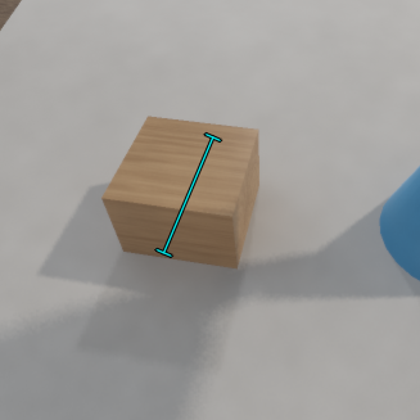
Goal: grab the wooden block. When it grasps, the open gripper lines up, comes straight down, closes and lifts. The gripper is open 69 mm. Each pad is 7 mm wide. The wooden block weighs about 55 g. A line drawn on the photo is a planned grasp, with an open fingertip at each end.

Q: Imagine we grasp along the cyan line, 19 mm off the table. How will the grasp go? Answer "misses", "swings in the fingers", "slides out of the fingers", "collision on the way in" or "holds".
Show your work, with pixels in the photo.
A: Open fingertips: (163, 252) and (212, 137)
Way in: clear.
The fingers overlap it by 16 mm from their tips.
Width at the pads: 49 mm
Once gripped, the pads press on it head-on.
Weight: about 55 g
Center of mass: (191, 190), 1 mm horizontally from the middle of where it's gripped
The pads can hold that.
Answer: holds
